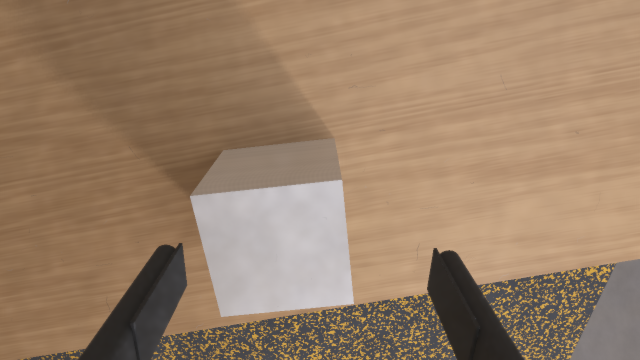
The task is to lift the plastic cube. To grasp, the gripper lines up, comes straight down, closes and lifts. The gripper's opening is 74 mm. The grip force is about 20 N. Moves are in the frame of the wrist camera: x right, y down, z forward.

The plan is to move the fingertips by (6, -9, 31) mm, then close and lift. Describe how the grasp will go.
A finger hits the plastic cube on the way in.

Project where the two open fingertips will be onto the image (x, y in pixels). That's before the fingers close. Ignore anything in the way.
(228, 223) and (421, 228)

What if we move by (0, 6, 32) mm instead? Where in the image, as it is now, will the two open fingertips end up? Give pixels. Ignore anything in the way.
(214, 261) and (406, 264)

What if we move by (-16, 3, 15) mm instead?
(153, 262) and (371, 266)

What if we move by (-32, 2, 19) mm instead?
(112, 257) and (324, 261)

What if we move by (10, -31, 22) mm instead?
(234, 164) and (439, 169)
